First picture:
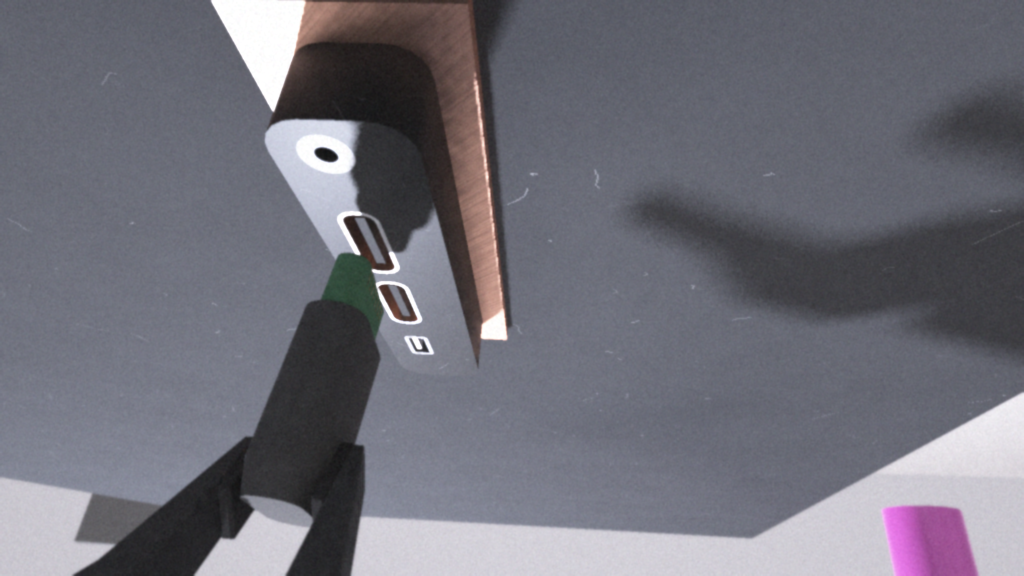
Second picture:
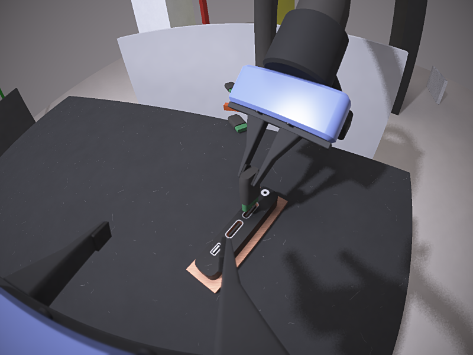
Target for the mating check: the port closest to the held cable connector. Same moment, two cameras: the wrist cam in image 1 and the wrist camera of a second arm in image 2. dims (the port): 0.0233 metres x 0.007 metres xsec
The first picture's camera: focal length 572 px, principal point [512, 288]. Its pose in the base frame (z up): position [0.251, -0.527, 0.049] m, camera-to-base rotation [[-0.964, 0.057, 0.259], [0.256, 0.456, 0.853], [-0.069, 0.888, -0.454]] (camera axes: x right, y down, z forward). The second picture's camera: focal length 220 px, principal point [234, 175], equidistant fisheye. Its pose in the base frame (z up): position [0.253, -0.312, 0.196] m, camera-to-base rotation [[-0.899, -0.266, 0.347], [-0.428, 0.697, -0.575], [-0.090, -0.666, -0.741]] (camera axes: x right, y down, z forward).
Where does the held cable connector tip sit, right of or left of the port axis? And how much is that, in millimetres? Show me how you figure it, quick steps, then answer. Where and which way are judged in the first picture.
Tip at [362, 285], port at [370, 245]
Gap along the axis ≈ 9.9 mm
Pushed straight in, it lands at [371, 245]
Its miss has a component of 0.5 px right
Scale that way ≈ 4.76 px/mm
Offset = 0.5 / 4.76 = 0.1 mm
=> Right, 0.1 mm

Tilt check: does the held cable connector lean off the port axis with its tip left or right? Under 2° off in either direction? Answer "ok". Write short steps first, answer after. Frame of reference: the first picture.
Tip at [362, 285]
30 mm back along its center line: [314, 422]
If it were straight, that would be at [331, 429]
The difference has a component of 18.0 px left
At about 5.7 px/mm, that's 18.0 / 5.7 = 3.2 mm
Its back end leans asin(3.2 / 30) = 6° that way, so its tip points right
=> Right

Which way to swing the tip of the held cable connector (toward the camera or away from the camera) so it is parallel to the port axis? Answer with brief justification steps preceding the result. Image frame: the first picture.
If it were straight, the held cable connector would be seen about 65° from end-on
It's seen about 60° from end-on
Its back end leans 65 - 60 = 5° toward the camera, so its tip points away from the camera
=> Toward

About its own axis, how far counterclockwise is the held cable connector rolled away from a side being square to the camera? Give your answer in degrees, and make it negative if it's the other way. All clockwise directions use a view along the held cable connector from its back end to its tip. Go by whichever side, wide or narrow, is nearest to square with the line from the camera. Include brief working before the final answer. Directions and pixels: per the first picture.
Across its tip, its midline runs from [346, 283] to [378, 287]
Square to the camera, that would run from [346, 280] to [378, 290]
So it's rolled about 20° counterclockwise
=> 20

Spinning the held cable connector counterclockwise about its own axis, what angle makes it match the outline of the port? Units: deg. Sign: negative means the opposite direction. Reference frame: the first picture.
4

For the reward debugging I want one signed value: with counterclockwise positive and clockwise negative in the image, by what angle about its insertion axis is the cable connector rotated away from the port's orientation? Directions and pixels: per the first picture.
-4°
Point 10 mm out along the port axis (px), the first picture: [361, 286]
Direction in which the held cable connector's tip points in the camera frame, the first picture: [0.14, -0.82, 0.56]
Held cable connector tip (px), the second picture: [250, 205]
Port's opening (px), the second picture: [250, 209]
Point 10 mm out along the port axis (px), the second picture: [250, 204]
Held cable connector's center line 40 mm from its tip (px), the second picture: [249, 177]
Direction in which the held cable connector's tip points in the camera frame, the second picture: [0.06, 0.76, 0.64]
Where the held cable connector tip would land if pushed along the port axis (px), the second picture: [250, 209]
